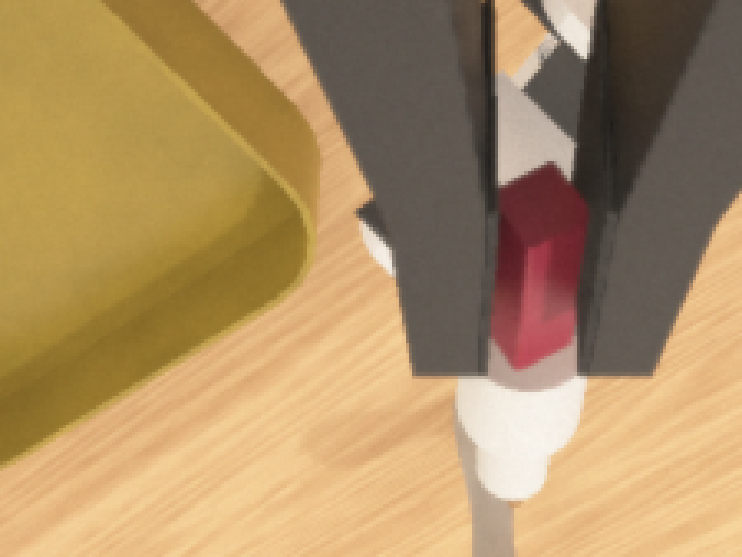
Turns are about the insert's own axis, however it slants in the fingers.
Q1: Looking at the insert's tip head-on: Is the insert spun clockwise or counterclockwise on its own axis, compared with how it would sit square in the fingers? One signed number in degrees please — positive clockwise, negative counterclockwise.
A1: 31
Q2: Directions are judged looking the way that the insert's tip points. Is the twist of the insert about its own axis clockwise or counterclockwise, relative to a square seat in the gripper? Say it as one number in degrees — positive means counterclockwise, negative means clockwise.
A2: 31
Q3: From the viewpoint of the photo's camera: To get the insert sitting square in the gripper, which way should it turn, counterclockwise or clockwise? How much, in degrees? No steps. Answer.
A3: Clockwise, 31 degrees
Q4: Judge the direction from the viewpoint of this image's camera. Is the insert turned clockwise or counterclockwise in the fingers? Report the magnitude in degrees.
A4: Counterclockwise, 31 degrees
